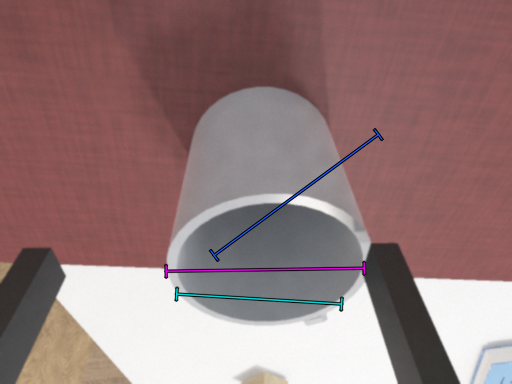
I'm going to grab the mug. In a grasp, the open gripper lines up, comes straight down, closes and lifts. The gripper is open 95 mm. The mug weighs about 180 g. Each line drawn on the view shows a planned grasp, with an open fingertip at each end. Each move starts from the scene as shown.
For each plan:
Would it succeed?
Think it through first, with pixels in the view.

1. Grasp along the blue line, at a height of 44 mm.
Open fingertips: [214, 255] and [378, 134]
Way in: clear.
The fingers overlap it by 35 mm from their tips.
Width at the pads: 73 mm
Once gripped, the pads press on it head-on.
Weight: about 180 g
Center of mass: [269, 202], 1 mm horizontally from the middle of where it's gripped
The pads can hold that.
Answer: Yes

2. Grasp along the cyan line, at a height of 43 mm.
Open fingertips: [176, 294] and [341, 304]
Way in: clear.
Between the pads: nothing. They close 5 mm to the side of it.
Answer: No
